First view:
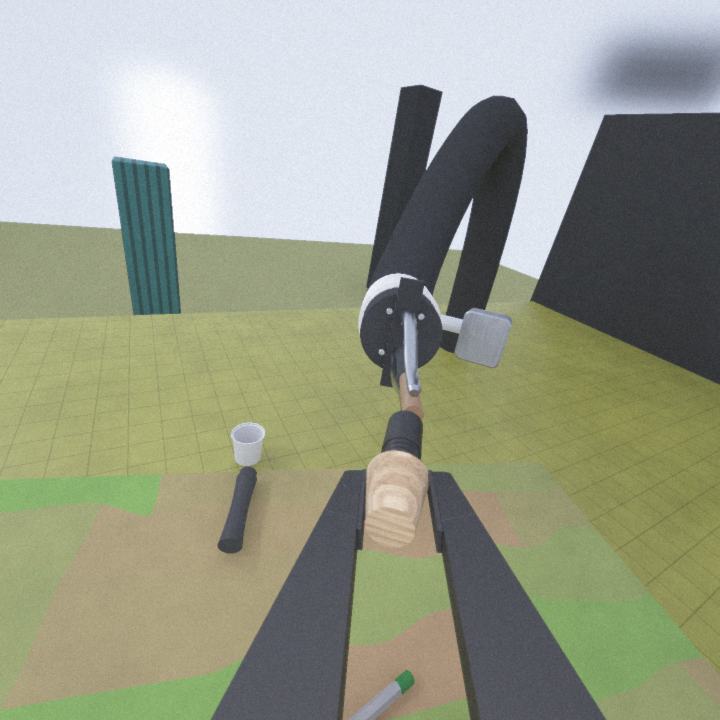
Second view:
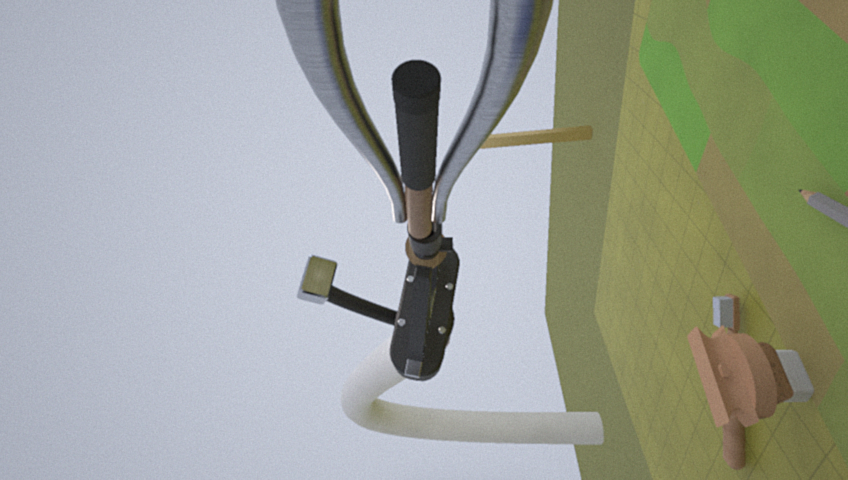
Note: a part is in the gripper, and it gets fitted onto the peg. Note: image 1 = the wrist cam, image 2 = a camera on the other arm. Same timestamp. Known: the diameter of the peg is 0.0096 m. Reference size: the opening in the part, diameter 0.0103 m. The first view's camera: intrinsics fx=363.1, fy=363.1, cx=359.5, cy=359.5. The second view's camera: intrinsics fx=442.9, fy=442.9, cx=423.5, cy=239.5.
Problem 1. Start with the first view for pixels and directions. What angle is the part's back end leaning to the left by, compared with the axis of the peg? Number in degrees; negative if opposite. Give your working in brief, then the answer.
Leading end at (405, 425)
50 mm back along its center line: (392, 508)
If it were straight, that would be at (413, 509)
The difference has a component of 20.7 px to the left
At about 3.29 px/mm, that's 20.7 / 3.29 = 6.3 mm
Its back end leans asin(6.3 / 50) = 7° that way, so its leading end points to the right
Answer: +7
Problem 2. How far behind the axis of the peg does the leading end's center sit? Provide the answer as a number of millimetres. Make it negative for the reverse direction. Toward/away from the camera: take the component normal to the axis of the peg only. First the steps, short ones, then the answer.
The first view: leading end at (405, 425), peg at (413, 415)
The second view: leading end at (424, 226), peg at (419, 227)
Let g be the gap along the axis, d the offset away from the first view's camera, and s the offset to the right in the first view
s ≈ -3.9 mm
In the first view it looks 4.0 mm out along the axis: 0.48 g + 0.88 d + 0.02 s = 4.0
In the second view it looks 2.0 mm across the axis (right is positive): 0.94 d - 0.33 s = 2.0
Solving: g = 7.1 mm, d = 0.8 mm
Answer: +0.8
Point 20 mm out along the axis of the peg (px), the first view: (416, 439)
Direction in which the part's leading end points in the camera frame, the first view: [0.19, -0.34, 0.92]
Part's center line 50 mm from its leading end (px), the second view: (426, 253)
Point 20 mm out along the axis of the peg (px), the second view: (420, 245)
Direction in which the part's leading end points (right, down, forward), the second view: [-0.03, -0.26, -0.97]
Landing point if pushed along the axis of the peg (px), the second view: (424, 219)
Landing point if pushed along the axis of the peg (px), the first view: (404, 417)
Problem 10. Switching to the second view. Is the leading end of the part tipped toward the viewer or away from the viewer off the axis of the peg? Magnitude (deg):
Toward, 7°
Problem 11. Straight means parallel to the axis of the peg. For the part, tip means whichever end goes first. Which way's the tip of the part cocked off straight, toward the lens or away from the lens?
Toward
